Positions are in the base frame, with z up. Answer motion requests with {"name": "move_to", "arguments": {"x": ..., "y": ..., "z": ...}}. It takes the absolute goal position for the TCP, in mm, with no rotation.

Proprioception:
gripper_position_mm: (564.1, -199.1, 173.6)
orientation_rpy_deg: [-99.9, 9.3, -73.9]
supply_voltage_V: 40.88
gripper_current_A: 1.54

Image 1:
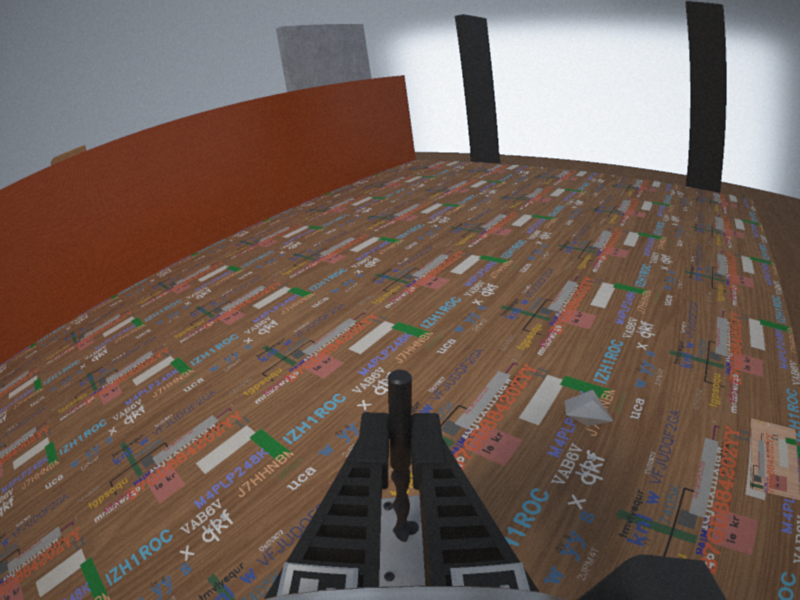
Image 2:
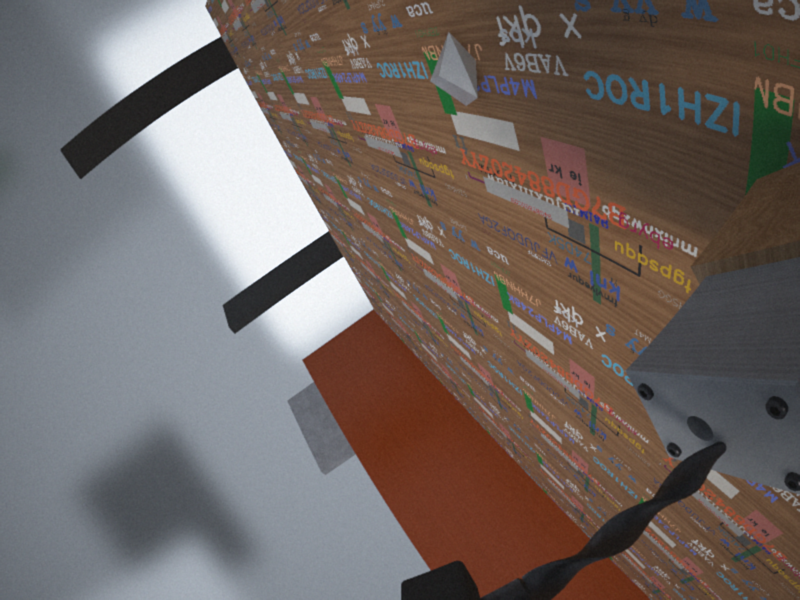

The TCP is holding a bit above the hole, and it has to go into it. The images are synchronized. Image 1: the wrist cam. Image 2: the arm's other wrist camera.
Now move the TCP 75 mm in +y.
{"name": "move_to", "arguments": {"x": 564.1, "y": -124.1, "z": 173.6}}
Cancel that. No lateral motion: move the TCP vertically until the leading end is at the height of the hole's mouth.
{"name": "move_to", "arguments": {"x": 564.1, "y": -199.1, "z": 172.5}}
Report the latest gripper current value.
1.54 A
